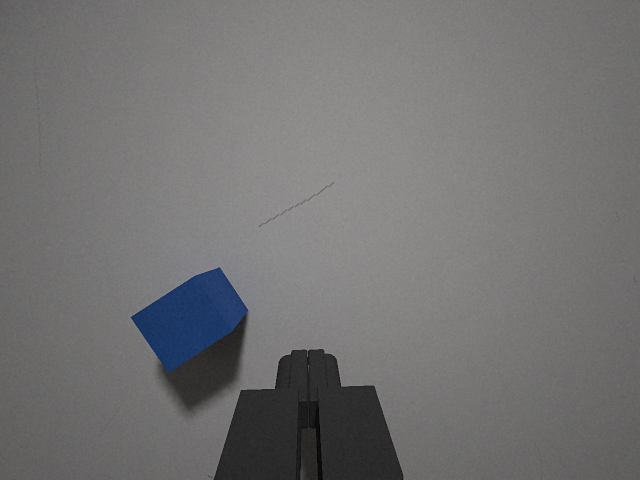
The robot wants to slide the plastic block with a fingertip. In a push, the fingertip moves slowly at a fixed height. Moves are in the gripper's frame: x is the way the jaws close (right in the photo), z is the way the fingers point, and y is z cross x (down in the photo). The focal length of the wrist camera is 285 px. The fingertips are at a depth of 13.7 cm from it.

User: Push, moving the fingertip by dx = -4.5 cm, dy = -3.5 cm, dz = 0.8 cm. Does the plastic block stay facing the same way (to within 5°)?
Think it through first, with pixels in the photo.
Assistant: The push goes from (308, 361) to (210, 287).
In the photo, it goes mostly left.
The center of mass is at (197, 313). Projected to the push's height, it's at (201, 310).
The push's line passes above the center of mass.
Pushing left, above the center of mass, turns it counterclockwise.
Answer: No.

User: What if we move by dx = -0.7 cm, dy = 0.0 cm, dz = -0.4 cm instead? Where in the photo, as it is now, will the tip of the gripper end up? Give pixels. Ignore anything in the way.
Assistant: (291, 367)

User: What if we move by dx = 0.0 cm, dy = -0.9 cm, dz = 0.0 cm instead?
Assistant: (307, 345)

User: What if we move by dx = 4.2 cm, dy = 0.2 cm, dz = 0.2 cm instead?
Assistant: (393, 358)
